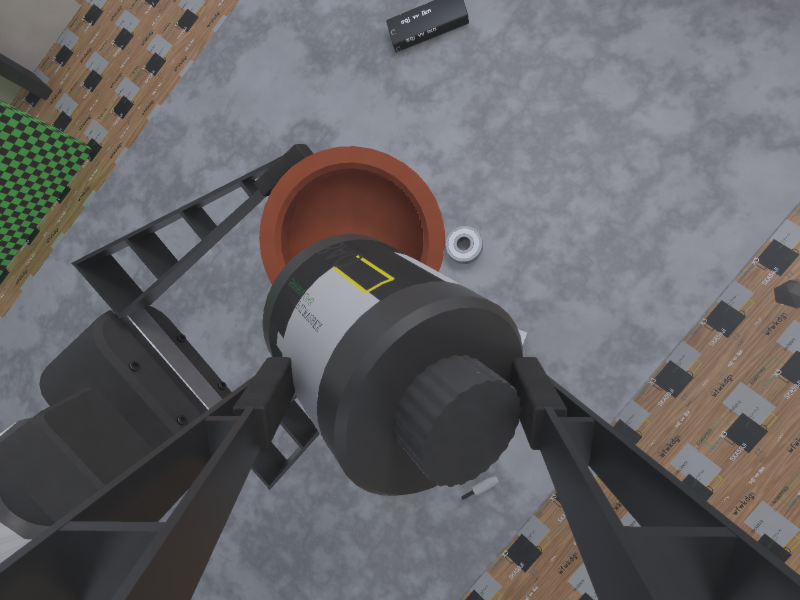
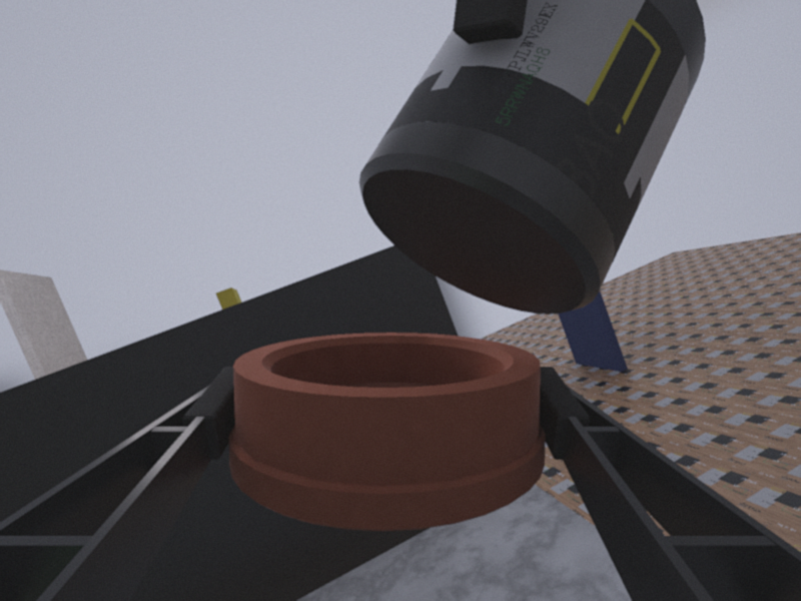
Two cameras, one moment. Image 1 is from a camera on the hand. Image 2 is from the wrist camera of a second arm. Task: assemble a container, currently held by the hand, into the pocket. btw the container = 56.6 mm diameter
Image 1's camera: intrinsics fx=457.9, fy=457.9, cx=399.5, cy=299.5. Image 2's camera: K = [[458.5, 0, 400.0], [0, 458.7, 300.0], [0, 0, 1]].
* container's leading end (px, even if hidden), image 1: (341, 310)
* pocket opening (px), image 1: (351, 242)
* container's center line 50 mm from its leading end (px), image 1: (417, 381)
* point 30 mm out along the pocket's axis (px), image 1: (339, 248)
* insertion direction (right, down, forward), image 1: [0.03, -0.18, 0.98]
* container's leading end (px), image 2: (465, 251)
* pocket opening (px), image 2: (388, 354)
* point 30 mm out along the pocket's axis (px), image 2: (388, 236)
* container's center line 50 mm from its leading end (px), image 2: (558, 83)
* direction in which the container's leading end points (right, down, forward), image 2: [-0.49, 0.84, -0.23]
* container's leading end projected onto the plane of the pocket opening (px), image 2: (464, 367)
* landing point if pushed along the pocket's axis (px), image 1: (351, 297)
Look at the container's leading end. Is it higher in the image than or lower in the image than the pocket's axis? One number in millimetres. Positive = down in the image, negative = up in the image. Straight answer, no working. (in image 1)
22
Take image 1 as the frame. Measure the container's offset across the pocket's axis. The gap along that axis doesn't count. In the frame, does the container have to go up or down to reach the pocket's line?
It has to go up in the frame.
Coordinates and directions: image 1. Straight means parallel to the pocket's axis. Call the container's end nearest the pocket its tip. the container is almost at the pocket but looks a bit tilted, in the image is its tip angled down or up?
its tip is angled up.
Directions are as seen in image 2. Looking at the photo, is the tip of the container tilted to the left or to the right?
To the left.
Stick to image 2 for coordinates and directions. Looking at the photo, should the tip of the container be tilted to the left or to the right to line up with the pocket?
To the right.
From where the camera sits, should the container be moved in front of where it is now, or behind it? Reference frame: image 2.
behind
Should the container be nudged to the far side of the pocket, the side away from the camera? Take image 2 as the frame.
Yes
